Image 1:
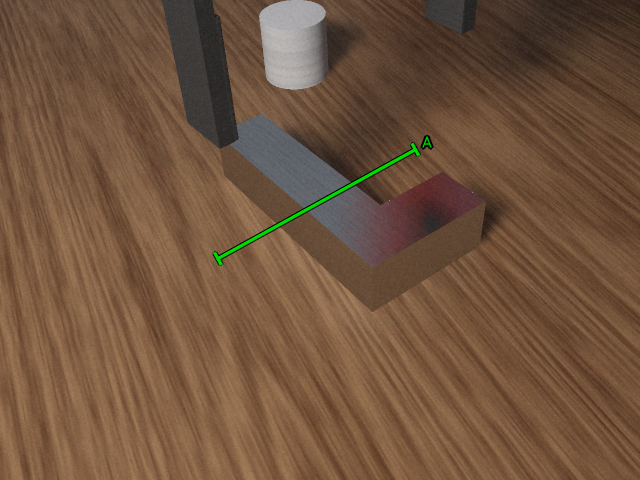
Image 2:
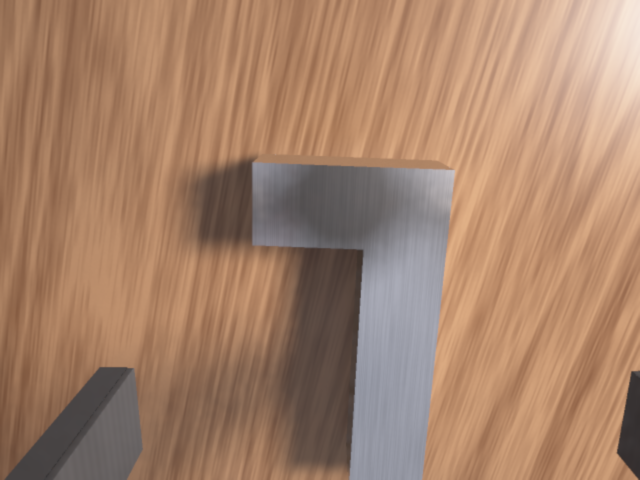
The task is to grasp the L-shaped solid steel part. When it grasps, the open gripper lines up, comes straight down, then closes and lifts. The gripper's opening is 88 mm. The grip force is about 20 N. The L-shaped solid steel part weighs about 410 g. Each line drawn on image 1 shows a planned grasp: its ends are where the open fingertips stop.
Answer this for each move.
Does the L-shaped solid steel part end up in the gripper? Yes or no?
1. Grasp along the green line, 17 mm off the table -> Yes
